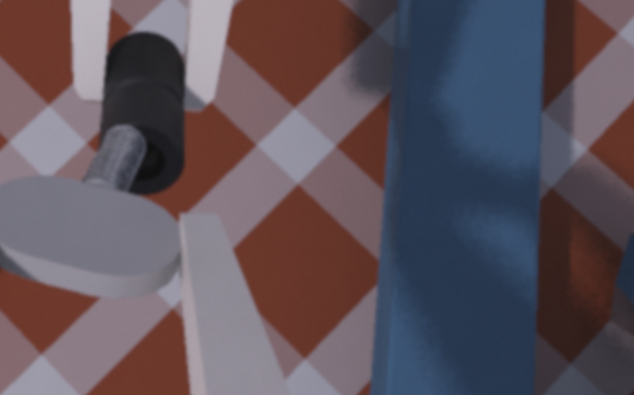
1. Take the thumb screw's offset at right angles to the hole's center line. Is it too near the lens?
Yes
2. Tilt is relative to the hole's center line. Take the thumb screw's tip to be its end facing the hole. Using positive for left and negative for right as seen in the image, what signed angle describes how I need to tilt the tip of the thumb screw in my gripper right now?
13°
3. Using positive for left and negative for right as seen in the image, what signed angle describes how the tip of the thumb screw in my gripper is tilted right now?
-13°
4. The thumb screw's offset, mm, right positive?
-2 mm
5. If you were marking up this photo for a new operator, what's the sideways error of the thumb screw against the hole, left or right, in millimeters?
Left, 2 mm
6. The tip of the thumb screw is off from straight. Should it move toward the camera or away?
toward
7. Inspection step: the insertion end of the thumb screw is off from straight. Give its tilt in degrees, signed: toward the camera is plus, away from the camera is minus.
-2°
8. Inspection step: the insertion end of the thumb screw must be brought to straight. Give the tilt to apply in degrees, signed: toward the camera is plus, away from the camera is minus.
2°
